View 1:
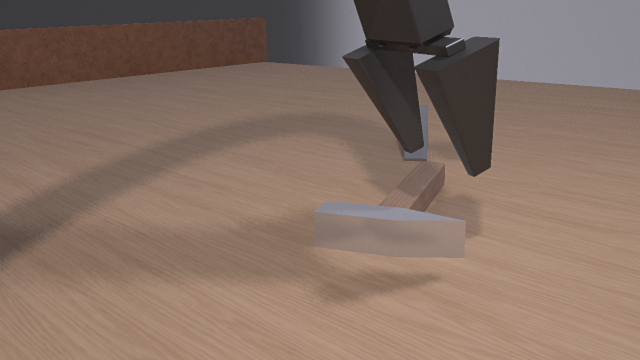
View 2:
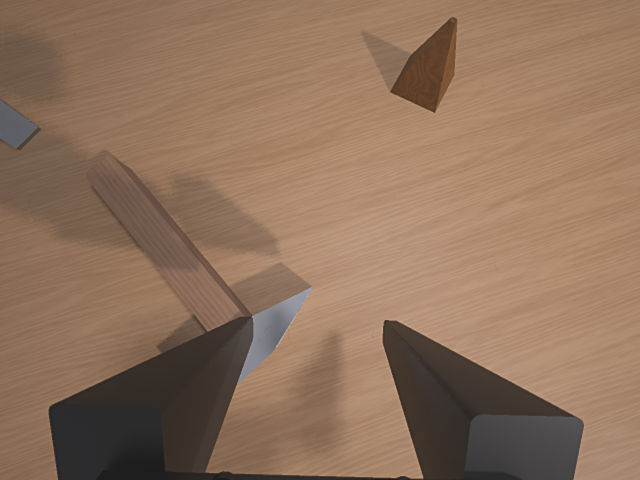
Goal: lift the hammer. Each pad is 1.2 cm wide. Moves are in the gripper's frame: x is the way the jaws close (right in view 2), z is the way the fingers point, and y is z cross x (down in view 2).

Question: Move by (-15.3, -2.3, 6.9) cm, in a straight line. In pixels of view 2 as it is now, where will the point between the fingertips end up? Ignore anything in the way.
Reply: (108, 248)

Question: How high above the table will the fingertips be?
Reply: 1.6 cm

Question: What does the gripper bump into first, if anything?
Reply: The hammer

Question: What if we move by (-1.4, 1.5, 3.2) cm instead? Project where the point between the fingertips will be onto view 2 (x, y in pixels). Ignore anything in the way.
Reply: (295, 326)

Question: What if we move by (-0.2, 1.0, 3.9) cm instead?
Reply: (315, 314)

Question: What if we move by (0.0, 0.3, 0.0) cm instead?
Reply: (317, 335)

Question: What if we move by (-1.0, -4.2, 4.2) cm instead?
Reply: (304, 232)

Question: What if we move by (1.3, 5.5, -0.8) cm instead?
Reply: (341, 443)

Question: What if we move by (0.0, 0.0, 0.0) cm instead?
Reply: (318, 329)

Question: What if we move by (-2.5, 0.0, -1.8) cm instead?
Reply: (258, 348)

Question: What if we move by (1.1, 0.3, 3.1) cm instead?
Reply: (336, 310)
